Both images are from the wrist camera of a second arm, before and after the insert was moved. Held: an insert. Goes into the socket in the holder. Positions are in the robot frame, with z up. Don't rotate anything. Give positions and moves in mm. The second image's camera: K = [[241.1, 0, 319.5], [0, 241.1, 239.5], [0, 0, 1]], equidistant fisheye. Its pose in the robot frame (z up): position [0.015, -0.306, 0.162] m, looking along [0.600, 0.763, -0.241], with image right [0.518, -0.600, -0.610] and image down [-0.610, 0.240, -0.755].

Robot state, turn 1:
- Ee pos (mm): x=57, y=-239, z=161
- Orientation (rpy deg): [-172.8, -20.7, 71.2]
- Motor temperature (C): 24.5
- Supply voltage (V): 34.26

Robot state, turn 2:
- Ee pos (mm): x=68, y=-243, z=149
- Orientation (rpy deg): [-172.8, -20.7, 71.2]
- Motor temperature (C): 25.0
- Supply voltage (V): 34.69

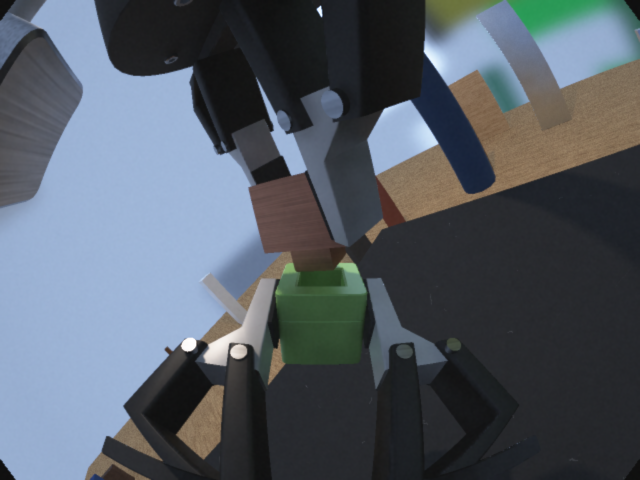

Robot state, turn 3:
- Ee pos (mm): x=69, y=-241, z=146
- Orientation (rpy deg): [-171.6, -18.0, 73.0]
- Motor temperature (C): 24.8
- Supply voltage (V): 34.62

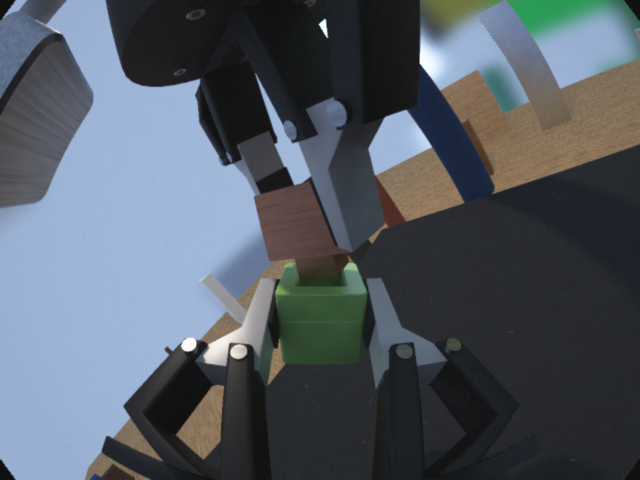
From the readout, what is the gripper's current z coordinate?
146

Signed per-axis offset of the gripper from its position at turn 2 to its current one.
x=1, y=2, z=-3
